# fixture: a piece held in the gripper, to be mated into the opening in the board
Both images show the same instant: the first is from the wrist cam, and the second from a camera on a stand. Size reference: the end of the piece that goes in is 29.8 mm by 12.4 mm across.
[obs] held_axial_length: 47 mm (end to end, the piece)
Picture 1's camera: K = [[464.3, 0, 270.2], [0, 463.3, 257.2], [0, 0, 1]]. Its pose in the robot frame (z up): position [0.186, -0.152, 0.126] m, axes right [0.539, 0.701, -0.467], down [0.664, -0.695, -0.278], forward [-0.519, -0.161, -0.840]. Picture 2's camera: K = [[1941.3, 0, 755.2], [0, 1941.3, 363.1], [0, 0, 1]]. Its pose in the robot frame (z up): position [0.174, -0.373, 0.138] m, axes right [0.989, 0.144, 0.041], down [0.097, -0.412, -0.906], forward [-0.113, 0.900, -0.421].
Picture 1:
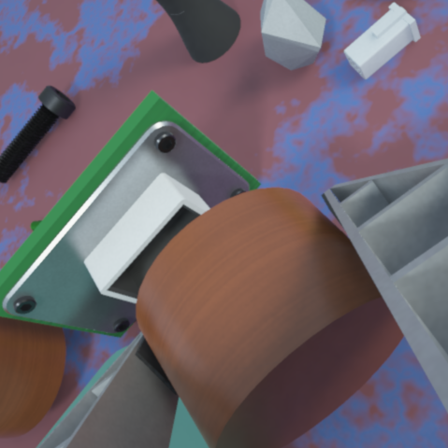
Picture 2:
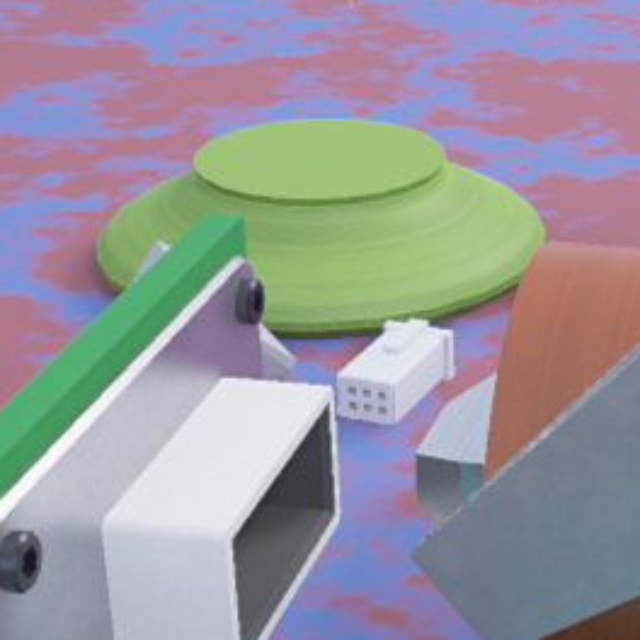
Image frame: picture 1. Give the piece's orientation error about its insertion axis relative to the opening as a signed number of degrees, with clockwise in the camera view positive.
2.6°

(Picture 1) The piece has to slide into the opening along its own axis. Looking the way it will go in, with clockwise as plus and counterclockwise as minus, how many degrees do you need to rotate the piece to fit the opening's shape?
-2.6°

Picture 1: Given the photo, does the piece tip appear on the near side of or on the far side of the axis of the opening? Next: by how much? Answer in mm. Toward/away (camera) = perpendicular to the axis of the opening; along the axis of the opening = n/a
near side, 7.7 mm

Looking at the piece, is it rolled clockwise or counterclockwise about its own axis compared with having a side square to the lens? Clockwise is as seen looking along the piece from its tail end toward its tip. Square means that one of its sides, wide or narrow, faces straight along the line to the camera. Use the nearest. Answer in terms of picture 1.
counterclockwise

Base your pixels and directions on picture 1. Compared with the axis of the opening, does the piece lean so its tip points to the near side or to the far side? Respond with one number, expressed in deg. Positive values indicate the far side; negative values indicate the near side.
0.0

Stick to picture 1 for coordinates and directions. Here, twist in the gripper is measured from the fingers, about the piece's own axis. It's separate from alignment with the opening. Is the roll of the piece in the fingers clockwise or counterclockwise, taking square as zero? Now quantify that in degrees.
clockwise, 0.1°

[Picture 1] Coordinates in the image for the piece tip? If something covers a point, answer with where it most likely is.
[210, 244]

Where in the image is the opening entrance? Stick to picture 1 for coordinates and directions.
[162, 255]

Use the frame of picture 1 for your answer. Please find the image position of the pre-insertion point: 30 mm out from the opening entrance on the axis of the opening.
[215, 331]

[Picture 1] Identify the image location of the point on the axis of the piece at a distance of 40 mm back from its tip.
[302, 360]

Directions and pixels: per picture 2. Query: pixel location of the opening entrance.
[288, 525]

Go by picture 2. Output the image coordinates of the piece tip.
[432, 450]

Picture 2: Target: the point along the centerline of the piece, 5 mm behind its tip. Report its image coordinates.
[474, 454]

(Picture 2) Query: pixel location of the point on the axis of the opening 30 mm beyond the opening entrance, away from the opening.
[556, 550]

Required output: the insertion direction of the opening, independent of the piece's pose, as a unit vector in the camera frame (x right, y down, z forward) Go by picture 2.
[-0.99, -0.08, 0.08]

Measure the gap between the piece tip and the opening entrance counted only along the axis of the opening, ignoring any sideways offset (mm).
12.6 mm

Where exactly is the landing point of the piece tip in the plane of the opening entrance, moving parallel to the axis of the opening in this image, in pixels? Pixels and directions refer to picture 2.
[325, 441]

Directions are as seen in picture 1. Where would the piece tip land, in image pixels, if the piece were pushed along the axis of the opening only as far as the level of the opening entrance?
[187, 215]
